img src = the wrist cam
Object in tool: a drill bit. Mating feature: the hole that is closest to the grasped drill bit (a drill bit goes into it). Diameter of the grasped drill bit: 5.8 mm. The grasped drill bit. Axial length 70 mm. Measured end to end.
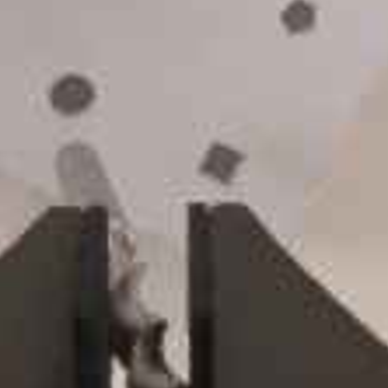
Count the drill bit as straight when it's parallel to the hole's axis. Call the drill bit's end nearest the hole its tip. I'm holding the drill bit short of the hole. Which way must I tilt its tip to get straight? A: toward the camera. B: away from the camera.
A

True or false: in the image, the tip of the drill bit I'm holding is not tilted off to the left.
False
